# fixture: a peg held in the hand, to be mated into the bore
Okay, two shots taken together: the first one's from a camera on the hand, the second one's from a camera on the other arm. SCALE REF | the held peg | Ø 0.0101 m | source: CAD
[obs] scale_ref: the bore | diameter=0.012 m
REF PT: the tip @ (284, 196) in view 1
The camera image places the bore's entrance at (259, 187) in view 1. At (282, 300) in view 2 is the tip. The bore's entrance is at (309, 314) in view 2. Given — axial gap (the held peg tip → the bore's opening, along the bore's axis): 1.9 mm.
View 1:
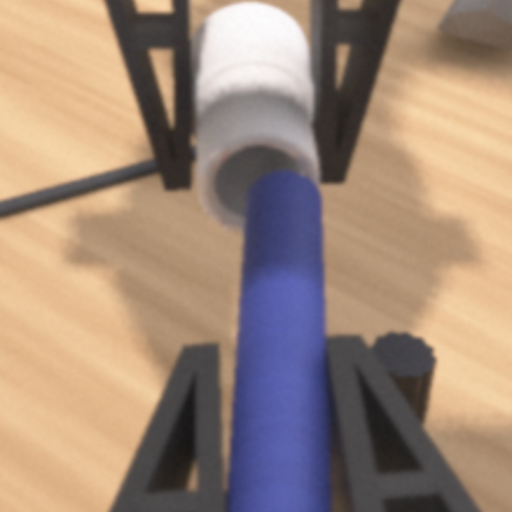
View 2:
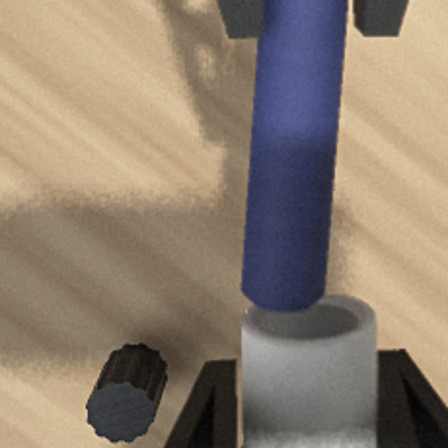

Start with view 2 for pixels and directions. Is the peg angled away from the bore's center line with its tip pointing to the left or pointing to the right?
left
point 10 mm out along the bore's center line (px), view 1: (263, 234)
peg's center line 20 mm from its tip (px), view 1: (282, 298)
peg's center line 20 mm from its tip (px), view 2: (294, 138)
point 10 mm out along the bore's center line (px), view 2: (309, 235)
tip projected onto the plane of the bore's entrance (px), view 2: (282, 315)
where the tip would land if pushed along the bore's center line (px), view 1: (283, 187)
